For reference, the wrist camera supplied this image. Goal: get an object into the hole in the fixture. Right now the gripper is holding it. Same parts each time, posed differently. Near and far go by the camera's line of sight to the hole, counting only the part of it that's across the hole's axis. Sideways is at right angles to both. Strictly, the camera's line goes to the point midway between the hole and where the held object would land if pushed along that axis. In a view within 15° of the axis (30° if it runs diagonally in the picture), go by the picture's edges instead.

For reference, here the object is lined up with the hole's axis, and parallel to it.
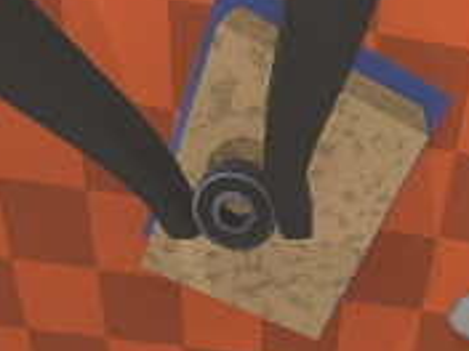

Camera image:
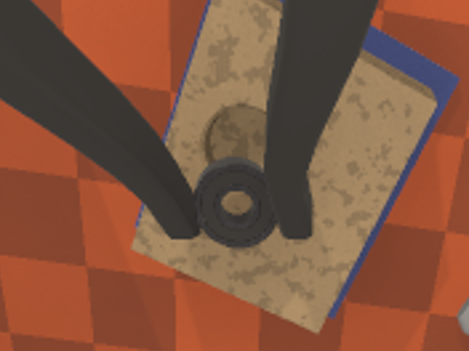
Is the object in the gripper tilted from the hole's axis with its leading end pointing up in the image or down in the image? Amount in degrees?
Down, 1.3°
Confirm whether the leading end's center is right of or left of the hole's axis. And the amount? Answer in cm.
Left, 0.24 cm

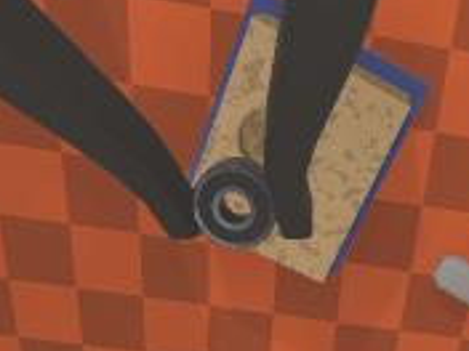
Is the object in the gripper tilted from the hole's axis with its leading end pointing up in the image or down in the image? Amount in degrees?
Up, 0.1°
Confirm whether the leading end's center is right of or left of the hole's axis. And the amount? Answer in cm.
Right, 0.20 cm

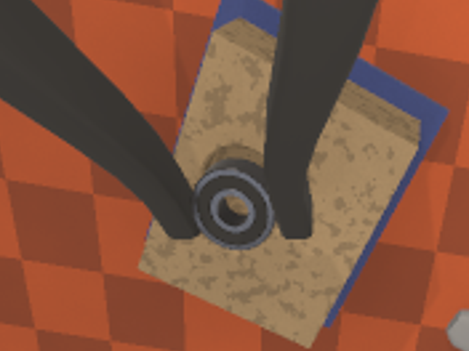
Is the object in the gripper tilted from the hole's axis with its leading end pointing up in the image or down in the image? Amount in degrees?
0.0°
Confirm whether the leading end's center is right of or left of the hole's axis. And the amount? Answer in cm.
Right, 0.31 cm

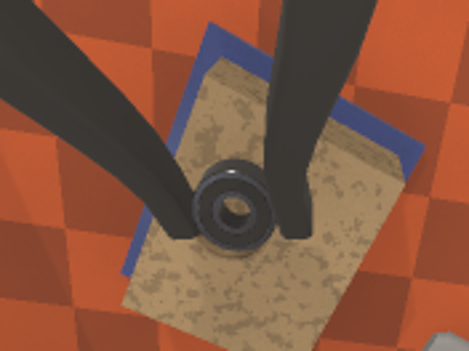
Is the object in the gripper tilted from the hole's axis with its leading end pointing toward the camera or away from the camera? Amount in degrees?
Toward, 3.4°
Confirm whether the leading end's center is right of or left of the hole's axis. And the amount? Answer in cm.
0.00 cm

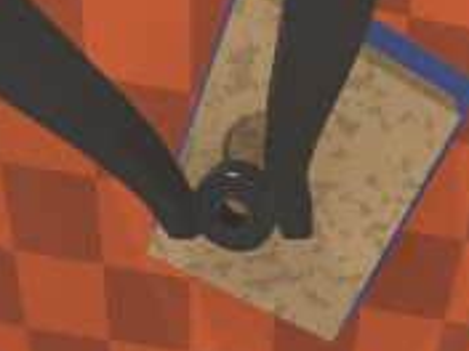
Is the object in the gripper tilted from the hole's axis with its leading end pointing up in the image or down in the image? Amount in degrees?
Up, 7.2°
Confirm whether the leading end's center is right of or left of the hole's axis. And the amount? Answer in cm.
Left, 0.56 cm
